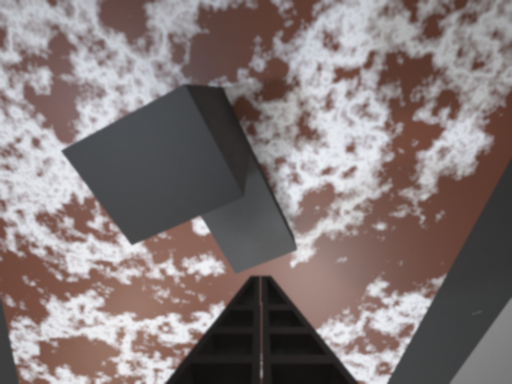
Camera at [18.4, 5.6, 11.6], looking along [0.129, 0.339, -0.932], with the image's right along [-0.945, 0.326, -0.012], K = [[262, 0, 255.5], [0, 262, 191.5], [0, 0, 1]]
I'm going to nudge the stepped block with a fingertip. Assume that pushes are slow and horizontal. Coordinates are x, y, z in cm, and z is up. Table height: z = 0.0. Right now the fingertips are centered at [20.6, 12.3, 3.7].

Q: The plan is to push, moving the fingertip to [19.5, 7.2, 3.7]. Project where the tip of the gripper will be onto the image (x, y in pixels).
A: [242, 156]

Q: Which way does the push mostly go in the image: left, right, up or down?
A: up

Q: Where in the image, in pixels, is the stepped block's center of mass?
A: [208, 171]

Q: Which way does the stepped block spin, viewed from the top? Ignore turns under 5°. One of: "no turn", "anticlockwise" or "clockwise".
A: anticlockwise

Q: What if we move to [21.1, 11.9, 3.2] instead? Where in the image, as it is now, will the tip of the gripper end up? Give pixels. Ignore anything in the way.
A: [244, 276]

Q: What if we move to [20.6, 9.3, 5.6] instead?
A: [226, 255]
